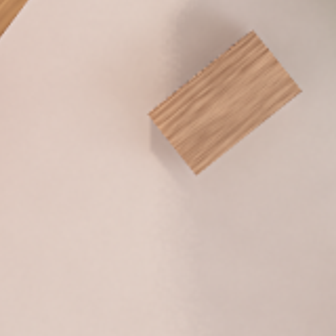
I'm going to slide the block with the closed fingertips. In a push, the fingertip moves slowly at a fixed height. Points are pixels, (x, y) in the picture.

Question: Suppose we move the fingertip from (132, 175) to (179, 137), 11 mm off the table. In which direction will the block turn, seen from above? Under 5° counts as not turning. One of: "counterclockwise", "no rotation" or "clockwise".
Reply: no rotation
